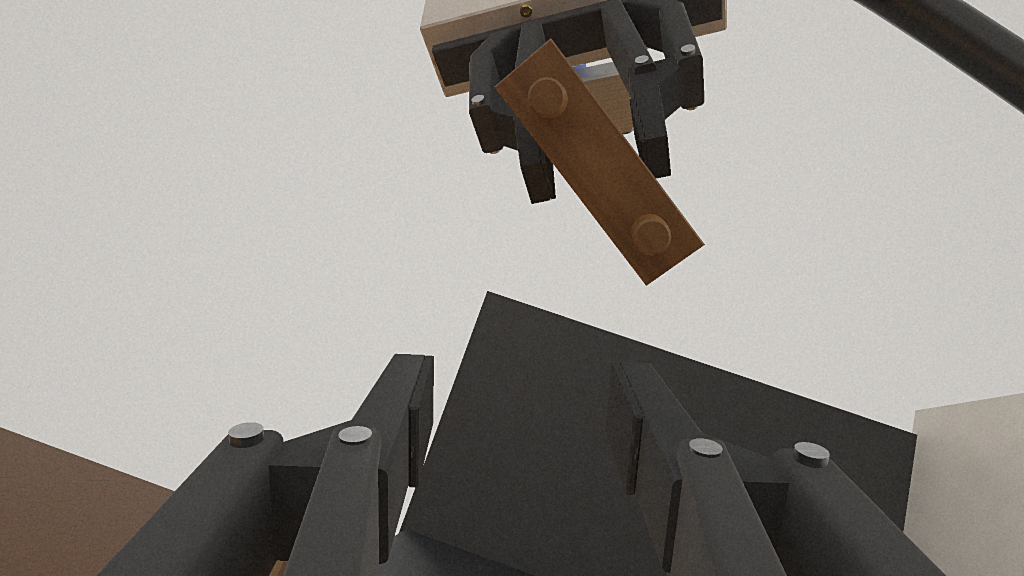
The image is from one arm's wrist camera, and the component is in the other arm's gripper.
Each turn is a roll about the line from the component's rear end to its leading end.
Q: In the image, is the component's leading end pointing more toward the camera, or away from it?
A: toward
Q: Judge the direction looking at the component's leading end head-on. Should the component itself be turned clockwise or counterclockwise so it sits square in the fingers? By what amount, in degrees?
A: clockwise, 26 deg
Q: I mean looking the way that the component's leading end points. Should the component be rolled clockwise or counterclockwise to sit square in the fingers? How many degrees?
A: counterclockwise, 26 deg
